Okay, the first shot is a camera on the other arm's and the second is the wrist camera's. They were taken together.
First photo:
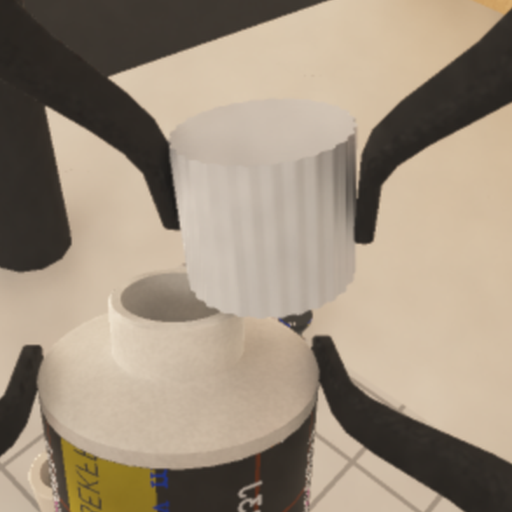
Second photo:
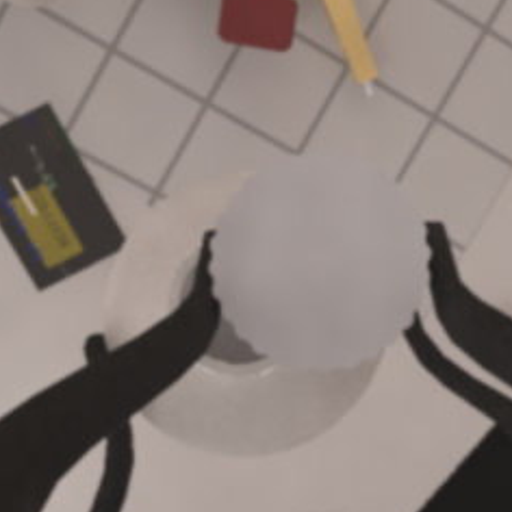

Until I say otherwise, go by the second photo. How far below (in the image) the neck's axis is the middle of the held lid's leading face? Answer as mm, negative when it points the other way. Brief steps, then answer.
Leading end at [332, 258], neck at [238, 303]
Gap along the axis ≈ 3.5 mm
Pushed straight on, it lands at [332, 260]
Its miss has a component of 43.3 px toward the top of the picture
Scale that way ≈ 5.94 px/mm
Offset = 43.3 / 5.94 = 7.3 mm
Answer: -7.3
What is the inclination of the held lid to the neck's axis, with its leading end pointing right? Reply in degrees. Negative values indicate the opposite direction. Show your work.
Leading end at [332, 258]
20 mm back along its center line: [323, 259]
If it were straight, that would be at [332, 239]
The difference has a component of 9.5 px left
At about 7.06 px/mm, that's 9.5 / 7.06 = 1.3 mm
Its back end leans asin(1.3 / 20) = 4° that way, so its leading end points right
Answer: 4
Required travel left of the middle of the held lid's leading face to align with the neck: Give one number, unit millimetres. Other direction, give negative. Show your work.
Leading end at [332, 258], neck at [238, 303]
Gap along the axis ≈ 3.5 mm
Pushed straight on, it lands at [332, 260]
Its miss has a component of 92.6 px right
Scale that way ≈ 5.97 px/mm
Offset = 92.6 / 5.97 = 15.5 mm
Answer: 15.5
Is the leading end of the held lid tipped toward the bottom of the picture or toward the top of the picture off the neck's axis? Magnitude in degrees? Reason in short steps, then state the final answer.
Leading end at [332, 258]
20 mm back along its center line: [323, 259]
If it were straight, that would be at [332, 239]
The difference has a component of 20.0 px toward the bottom of the picture
At about 7.0 px/mm, that's 20.0 / 7.0 = 2.9 mm
Its back end leans asin(2.9 / 20) = 8° that way, so its leading end points toward the top of the picture
Answer: 8° up
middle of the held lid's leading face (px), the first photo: [270, 270]
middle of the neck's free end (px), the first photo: [176, 295]
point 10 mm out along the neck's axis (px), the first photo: [175, 243]
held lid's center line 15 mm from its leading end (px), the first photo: [265, 194]
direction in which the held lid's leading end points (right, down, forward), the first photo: [0.11, 0.82, 0.56]
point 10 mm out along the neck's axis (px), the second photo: [232, 298]
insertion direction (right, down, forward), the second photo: [-0.03, 0.19, 0.98]
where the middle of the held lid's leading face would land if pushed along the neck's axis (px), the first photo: [269, 287]
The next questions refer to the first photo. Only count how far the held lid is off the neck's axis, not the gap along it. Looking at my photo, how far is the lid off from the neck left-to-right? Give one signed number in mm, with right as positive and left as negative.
+16.8 mm
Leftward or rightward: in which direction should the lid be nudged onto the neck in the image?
Leftward
